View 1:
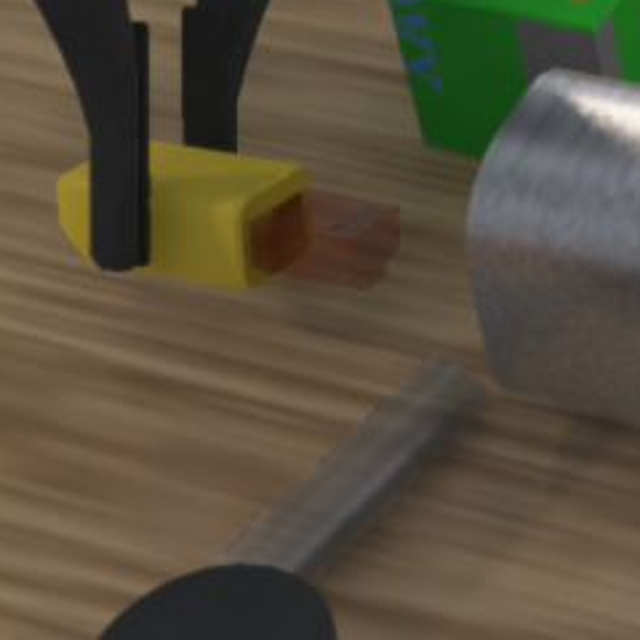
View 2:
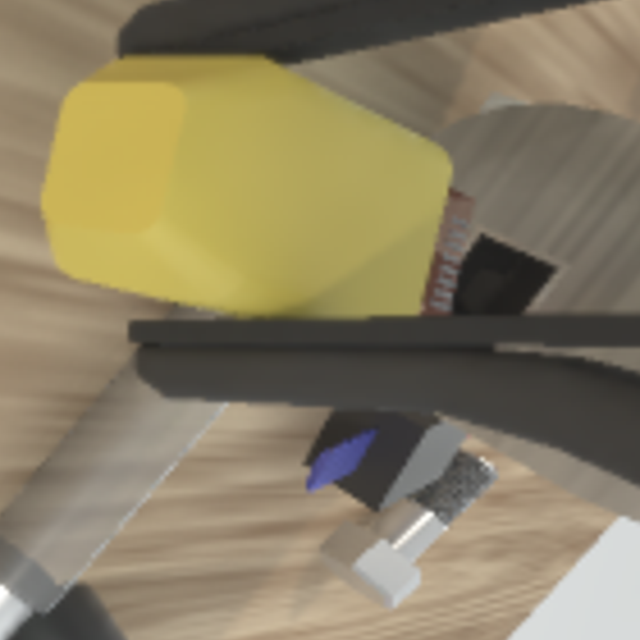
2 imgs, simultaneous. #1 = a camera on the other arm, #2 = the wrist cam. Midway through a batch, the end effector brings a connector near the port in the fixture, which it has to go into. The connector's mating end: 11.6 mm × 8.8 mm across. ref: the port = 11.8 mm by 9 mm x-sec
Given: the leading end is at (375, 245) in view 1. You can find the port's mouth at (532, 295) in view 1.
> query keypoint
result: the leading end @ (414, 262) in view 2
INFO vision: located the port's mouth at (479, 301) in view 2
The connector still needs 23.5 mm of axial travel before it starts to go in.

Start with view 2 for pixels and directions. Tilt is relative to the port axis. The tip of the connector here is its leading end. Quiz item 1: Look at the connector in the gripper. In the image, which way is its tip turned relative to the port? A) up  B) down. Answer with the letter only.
B

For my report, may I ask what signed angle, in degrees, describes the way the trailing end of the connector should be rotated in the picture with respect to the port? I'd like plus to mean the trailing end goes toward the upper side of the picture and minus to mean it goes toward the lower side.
-3°

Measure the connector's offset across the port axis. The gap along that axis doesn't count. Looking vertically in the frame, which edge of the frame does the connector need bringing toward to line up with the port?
The bottom edge

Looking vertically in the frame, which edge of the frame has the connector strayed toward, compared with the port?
The top edge

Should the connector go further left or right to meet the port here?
left

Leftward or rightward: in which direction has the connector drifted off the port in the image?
Rightward

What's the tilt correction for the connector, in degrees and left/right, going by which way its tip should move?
3° left

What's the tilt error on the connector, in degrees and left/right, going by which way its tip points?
3° right

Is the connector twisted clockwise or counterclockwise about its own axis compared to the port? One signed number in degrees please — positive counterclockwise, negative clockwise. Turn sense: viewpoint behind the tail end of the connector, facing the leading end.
21

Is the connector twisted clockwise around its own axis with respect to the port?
No

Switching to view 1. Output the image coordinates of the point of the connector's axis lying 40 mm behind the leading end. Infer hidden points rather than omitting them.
(119, 200)

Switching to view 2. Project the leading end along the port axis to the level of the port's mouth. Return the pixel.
(499, 286)

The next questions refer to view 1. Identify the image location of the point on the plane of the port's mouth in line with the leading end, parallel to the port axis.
(539, 280)
